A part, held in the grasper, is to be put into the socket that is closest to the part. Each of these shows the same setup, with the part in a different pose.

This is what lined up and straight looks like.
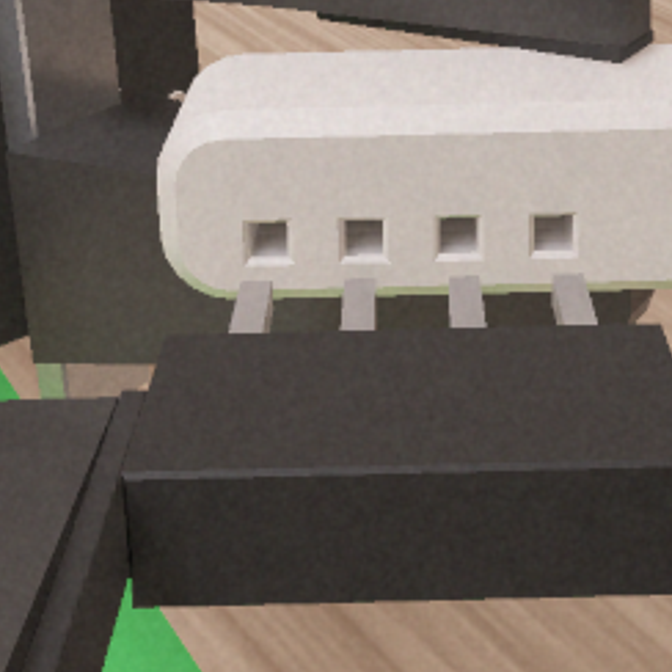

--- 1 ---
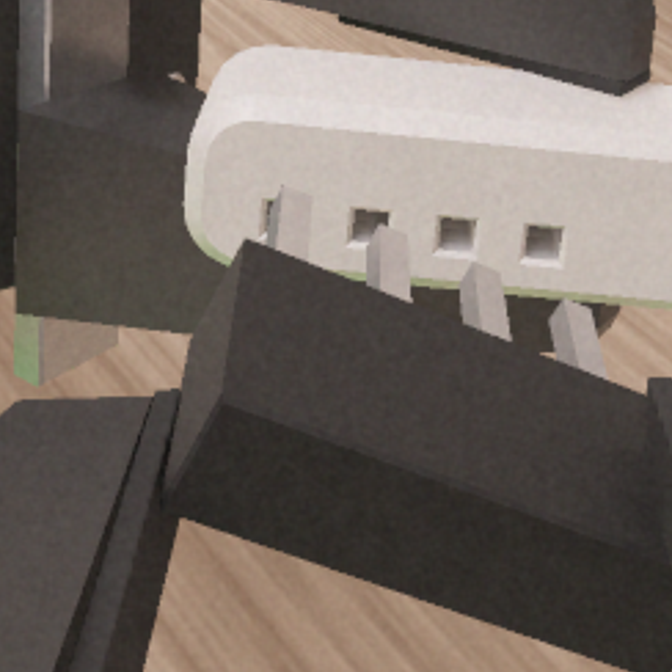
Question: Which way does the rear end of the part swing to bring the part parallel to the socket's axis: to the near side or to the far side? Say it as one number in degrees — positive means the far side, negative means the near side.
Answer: -9
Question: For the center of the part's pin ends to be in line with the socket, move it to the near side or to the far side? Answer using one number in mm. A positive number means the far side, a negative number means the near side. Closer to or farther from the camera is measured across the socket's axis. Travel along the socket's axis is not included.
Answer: +6.4
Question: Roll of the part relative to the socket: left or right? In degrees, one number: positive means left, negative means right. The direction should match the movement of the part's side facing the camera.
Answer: -20
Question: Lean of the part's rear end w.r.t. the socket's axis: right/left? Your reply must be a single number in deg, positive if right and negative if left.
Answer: +1
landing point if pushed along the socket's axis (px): (427, 167)
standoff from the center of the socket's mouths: 17.6 mm

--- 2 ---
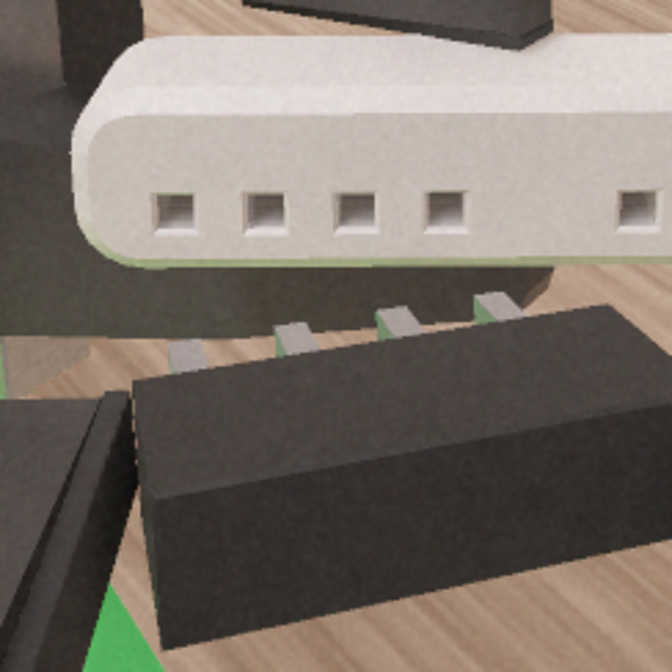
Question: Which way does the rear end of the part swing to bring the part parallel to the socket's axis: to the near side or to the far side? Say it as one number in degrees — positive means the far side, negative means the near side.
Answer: +11
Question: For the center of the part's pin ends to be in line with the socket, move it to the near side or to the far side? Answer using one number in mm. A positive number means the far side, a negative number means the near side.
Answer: -1.8
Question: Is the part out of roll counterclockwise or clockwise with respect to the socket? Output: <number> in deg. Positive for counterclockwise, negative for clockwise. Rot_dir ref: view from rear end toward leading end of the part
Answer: +1
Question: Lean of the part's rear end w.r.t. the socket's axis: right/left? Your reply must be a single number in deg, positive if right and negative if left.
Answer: +15
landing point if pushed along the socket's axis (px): (349, 236)
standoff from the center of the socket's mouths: 15.6 mm

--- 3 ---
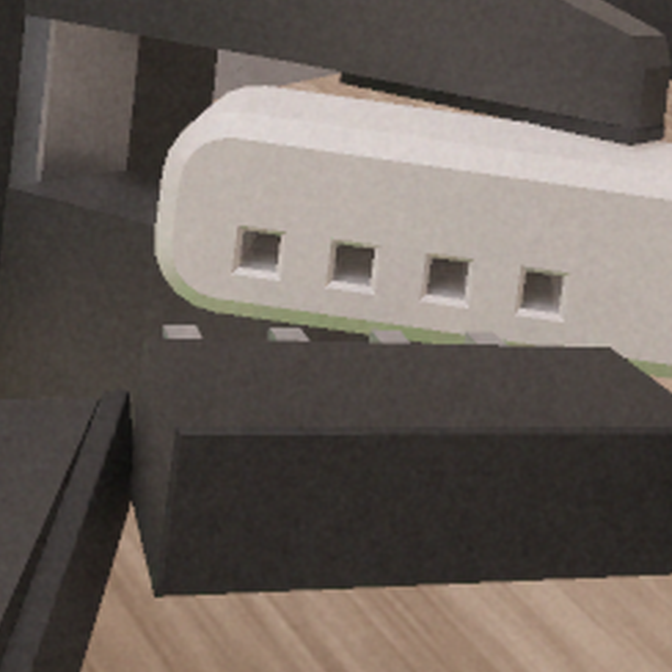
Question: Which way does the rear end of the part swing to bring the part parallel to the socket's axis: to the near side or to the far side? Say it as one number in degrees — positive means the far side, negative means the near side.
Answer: +4
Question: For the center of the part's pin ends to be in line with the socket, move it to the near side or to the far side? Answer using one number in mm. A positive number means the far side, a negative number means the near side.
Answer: -3.6
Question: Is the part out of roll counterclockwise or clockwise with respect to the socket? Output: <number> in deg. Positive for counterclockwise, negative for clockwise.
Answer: 0
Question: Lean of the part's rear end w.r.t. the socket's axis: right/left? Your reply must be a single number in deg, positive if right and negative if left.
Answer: +20
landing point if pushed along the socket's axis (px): (343, 304)
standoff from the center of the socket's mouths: 9.2 mm

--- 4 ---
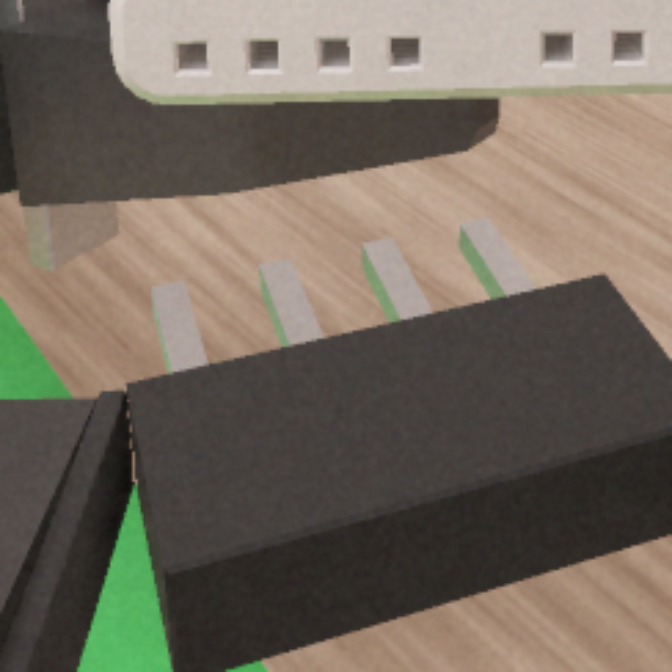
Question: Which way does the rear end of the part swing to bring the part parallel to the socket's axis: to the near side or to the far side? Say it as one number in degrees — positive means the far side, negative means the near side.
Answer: -6
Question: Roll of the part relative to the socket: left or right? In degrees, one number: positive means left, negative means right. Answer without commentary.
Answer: 0
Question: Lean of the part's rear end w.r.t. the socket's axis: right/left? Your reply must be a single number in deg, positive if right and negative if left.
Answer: +20
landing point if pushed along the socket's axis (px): (349, 57)
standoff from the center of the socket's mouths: 47.5 mm

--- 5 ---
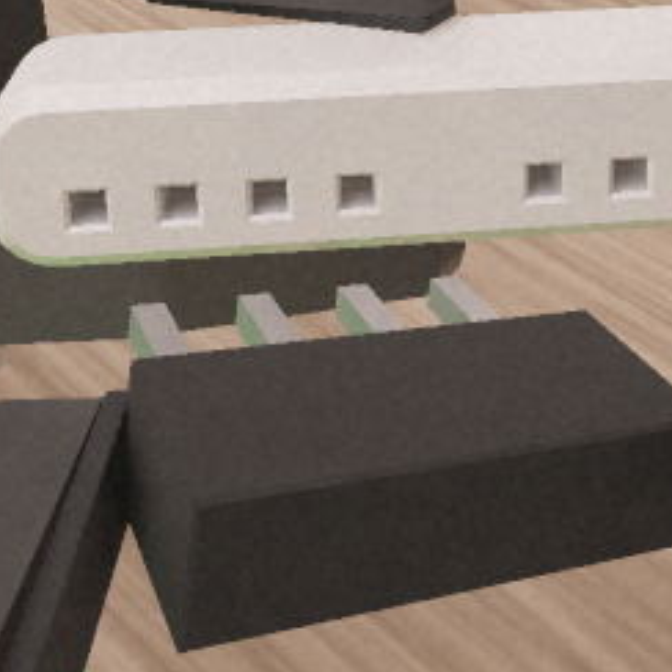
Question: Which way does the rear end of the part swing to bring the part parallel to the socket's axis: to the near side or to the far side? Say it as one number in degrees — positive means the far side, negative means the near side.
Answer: +2
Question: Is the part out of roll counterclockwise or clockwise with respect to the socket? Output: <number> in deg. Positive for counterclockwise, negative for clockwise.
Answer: -9
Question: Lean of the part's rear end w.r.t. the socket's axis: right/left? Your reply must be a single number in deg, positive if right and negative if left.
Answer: +20
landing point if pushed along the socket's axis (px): (299, 199)
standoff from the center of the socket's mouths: 18.3 mm

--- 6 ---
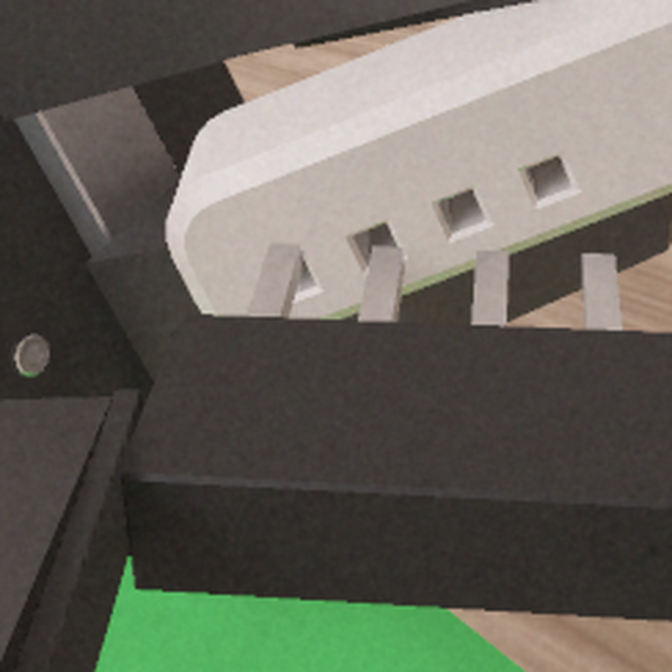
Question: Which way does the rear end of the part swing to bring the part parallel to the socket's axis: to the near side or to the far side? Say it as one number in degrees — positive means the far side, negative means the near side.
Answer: -6
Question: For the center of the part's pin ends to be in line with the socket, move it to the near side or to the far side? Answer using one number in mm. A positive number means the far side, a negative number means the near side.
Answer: +3.4
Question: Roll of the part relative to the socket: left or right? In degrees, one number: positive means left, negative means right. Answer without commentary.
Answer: -21
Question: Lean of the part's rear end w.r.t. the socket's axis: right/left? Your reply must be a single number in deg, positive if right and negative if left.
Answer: -7
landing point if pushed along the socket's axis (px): (434, 193)
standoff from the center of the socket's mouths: 11.5 mm

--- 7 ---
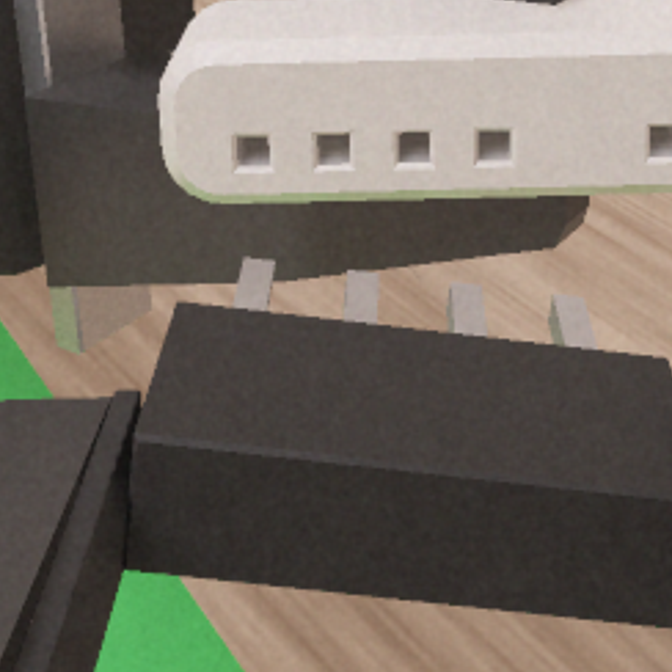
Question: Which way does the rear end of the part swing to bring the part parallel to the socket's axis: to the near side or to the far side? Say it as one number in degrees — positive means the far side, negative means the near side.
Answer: 0
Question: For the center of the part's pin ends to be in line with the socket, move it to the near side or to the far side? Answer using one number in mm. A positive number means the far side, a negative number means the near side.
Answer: +0.6
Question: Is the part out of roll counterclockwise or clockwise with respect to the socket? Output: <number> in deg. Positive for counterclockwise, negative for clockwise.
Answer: -9
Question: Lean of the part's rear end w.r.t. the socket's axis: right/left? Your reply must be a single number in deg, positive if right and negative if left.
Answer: 0
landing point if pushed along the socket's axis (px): (409, 145)
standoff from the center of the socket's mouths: 28.5 mm
